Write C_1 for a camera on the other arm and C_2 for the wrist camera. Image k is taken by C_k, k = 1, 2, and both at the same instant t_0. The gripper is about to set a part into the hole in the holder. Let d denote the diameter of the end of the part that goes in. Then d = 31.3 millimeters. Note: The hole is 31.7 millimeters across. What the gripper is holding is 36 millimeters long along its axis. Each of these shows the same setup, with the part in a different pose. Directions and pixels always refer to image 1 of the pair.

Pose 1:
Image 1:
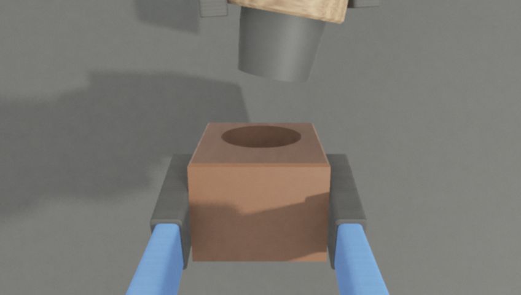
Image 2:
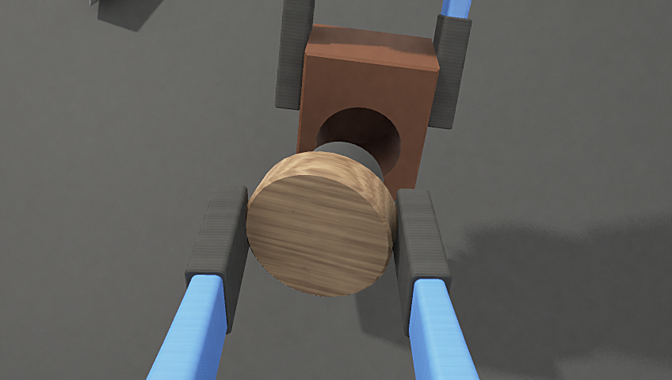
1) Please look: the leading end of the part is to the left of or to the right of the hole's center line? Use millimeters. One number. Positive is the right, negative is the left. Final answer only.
4.5
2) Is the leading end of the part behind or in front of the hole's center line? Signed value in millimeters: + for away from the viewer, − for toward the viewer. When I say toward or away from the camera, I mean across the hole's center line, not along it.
0.3
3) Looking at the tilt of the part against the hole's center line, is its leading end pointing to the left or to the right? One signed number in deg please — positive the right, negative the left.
-10
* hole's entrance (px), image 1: (261,135)
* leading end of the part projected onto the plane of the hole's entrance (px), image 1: (272,135)

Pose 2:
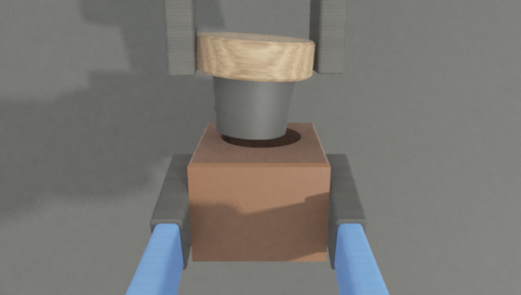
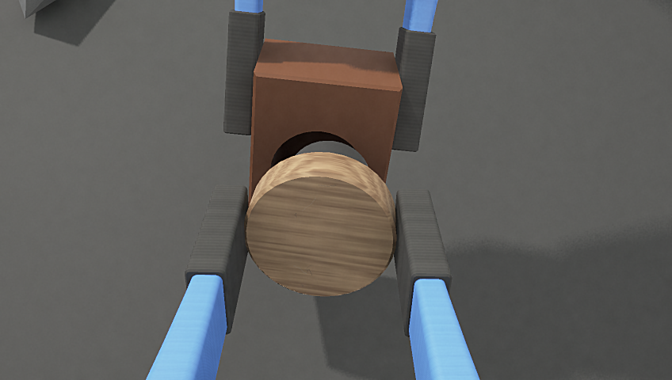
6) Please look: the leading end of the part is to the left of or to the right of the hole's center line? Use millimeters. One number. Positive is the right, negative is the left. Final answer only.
-4.2
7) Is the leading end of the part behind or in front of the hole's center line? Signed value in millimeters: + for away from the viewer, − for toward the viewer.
-0.3
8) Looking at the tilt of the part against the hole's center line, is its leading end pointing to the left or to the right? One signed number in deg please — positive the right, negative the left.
-4
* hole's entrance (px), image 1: (261,135)
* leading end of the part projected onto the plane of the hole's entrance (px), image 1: (250,136)

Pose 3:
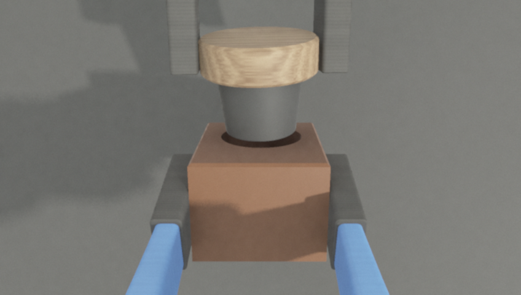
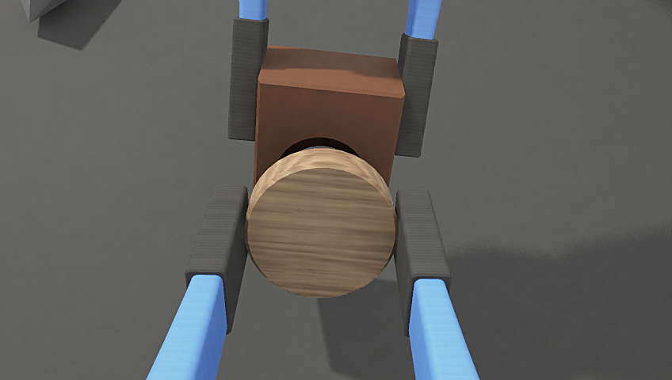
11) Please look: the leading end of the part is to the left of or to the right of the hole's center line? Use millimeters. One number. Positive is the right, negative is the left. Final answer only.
-0.1
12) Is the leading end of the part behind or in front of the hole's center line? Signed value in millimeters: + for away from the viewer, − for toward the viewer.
0.1
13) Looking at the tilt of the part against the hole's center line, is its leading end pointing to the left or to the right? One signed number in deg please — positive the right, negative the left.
1
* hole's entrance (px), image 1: (261,135)
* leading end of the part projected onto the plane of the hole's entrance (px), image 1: (261,135)

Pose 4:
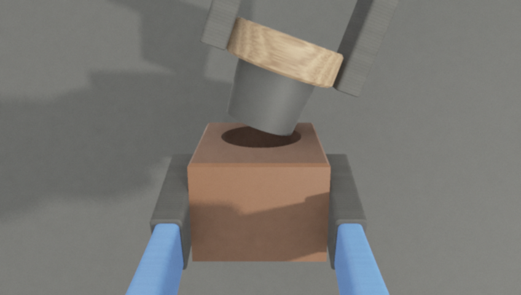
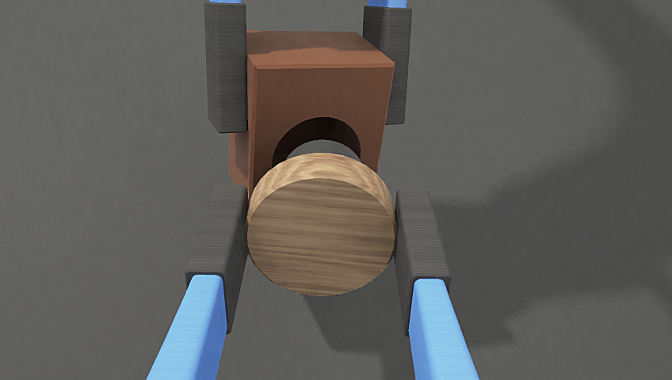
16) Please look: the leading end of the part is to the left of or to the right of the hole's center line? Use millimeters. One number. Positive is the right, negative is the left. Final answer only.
-0.8
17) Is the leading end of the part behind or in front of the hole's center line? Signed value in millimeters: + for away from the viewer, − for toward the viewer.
3.7
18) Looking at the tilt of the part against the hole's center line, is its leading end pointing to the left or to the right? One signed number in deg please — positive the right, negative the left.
-19
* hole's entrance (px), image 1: (261,135)
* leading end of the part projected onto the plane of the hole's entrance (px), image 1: (259,133)

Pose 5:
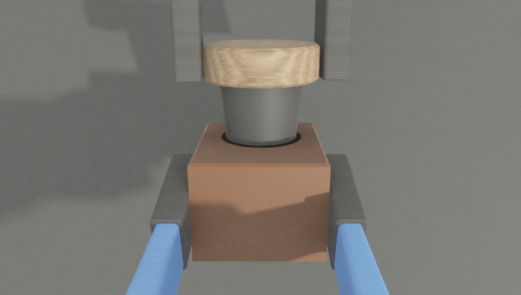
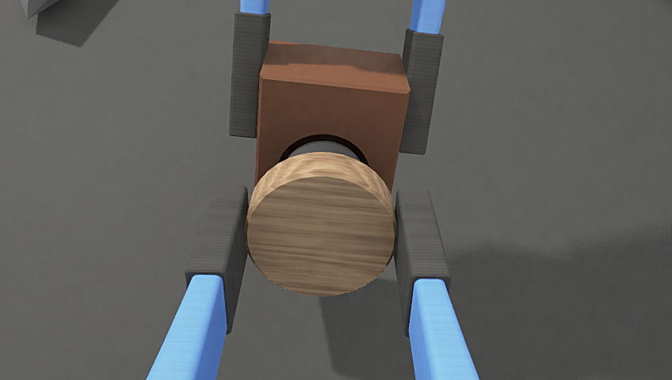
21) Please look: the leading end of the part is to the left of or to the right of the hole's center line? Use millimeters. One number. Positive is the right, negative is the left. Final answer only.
0.0
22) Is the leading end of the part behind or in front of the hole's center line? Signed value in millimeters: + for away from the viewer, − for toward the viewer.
0.2
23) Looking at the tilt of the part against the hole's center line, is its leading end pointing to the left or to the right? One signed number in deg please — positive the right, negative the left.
0
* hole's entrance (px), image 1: (261,135)
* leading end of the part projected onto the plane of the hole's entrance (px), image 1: (261,135)
